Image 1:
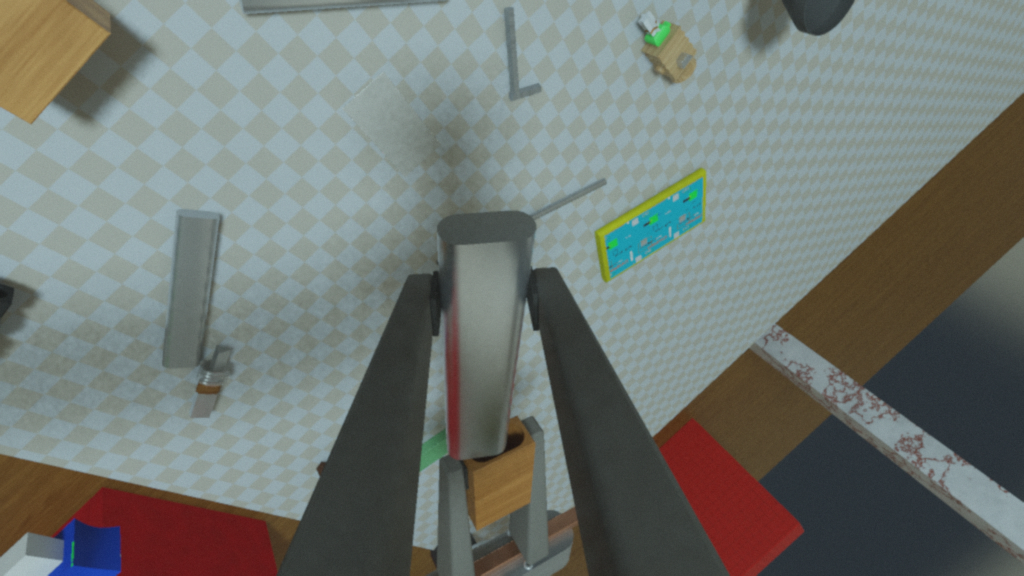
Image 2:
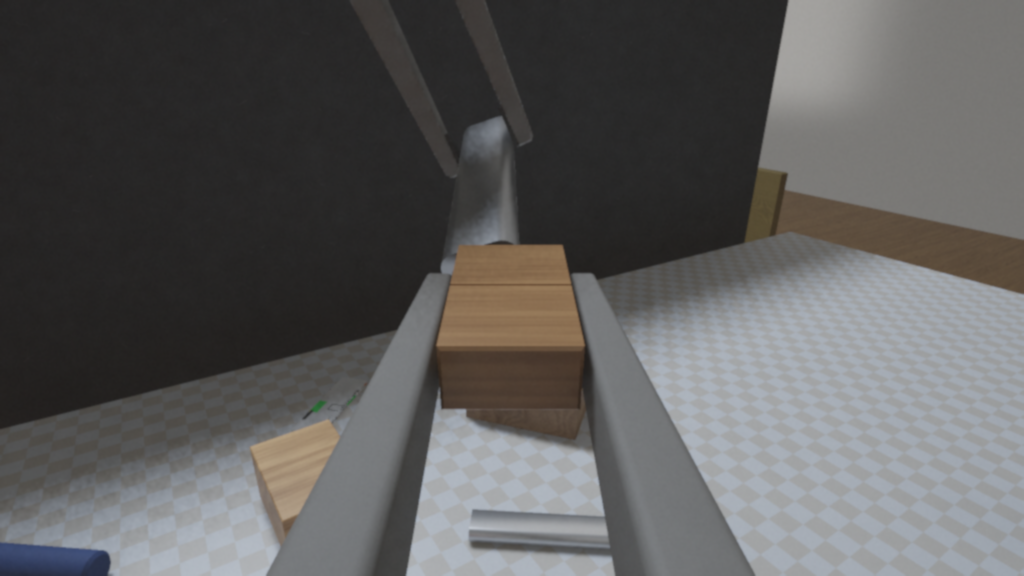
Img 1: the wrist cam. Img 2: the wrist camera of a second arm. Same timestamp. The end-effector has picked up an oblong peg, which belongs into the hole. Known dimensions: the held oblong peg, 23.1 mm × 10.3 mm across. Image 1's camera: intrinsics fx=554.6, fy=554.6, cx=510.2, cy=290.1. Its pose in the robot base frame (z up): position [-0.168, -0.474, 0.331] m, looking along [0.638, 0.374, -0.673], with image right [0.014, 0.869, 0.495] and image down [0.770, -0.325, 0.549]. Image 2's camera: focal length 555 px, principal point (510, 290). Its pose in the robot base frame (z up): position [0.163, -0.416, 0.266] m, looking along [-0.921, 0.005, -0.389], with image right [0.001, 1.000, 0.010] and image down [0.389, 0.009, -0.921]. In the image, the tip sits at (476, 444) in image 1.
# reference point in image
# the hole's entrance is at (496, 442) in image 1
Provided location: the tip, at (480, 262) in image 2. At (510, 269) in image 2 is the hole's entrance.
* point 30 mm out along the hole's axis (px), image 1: (496, 397)
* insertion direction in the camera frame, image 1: [-0.02, 0.73, 0.68]
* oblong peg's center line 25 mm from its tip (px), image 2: (482, 222)
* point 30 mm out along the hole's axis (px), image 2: (510, 231)
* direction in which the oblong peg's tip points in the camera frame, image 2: [0.01, 0.56, -0.83]
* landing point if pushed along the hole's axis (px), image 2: (479, 269)
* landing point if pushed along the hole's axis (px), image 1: (477, 451)

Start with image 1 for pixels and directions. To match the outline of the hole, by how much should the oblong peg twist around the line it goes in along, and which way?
Anticlockwise, 19°.

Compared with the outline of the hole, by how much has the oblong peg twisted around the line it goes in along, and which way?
Clockwise, 19°.

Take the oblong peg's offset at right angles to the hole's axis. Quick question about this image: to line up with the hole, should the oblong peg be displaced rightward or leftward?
It should be displaced rightward.

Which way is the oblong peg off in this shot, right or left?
It's off to the left.

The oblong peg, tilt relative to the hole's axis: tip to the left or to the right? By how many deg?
2° left

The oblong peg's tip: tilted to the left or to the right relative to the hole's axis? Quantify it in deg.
2° left

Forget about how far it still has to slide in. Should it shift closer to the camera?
No

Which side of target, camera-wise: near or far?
Near.

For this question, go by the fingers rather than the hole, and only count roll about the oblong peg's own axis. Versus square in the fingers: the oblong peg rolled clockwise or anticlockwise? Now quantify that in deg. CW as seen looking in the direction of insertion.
6° anticlockwise

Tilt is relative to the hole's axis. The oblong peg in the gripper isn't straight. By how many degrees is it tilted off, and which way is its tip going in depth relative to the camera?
7°, tip away from the camera

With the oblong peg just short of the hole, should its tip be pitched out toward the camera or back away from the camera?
Out toward the camera
